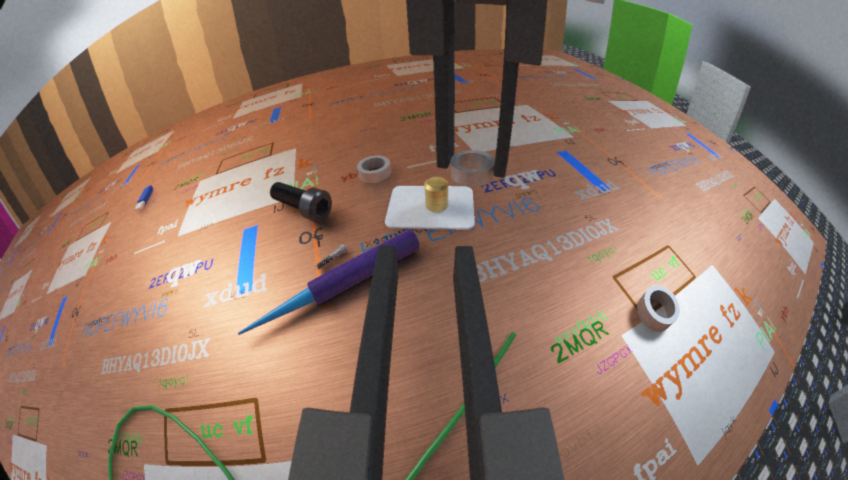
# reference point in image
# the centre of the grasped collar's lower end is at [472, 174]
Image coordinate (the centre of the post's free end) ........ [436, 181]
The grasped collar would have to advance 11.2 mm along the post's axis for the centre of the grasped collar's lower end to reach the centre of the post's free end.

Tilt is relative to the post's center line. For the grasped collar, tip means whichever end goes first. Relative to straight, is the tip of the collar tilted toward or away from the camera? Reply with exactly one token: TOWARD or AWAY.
TOWARD

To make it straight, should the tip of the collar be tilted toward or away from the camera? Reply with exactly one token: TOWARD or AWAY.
AWAY

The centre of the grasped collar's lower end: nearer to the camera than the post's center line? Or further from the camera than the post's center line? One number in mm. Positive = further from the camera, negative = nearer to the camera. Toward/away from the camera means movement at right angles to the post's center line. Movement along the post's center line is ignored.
-6.2

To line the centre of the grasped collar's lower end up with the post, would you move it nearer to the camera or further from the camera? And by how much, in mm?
Further, 6.2 mm
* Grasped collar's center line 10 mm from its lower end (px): [472, 161]
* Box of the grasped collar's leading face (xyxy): [451, 163, 494, 186]
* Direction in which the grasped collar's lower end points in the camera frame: [0.08, 0.72, 0.68]
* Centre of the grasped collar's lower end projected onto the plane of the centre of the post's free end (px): [472, 188]
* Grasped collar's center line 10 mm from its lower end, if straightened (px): [473, 161]
